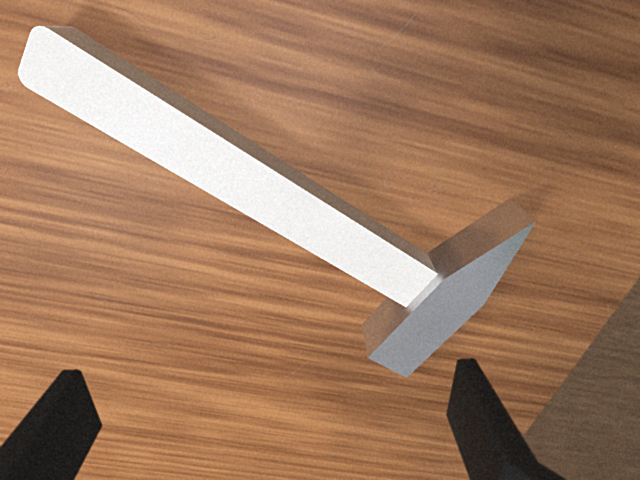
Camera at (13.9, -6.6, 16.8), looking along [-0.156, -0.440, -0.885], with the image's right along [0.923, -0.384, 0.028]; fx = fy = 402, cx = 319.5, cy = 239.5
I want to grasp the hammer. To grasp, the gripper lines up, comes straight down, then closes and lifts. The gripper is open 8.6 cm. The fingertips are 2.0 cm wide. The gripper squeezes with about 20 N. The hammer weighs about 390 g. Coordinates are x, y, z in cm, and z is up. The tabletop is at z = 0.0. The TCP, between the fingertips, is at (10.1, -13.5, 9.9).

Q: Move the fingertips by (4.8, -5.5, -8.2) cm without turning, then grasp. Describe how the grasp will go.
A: It's held firmly, and lifts cleanly.

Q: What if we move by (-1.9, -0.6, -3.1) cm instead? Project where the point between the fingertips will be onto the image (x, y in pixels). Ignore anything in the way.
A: (237, 346)

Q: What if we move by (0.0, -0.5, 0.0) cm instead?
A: (283, 408)

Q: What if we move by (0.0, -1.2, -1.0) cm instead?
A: (295, 393)

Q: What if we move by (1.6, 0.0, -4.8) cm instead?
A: (327, 266)

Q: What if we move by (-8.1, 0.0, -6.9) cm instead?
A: (113, 318)

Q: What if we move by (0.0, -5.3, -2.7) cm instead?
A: (342, 427)

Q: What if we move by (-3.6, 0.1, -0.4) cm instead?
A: (148, 419)
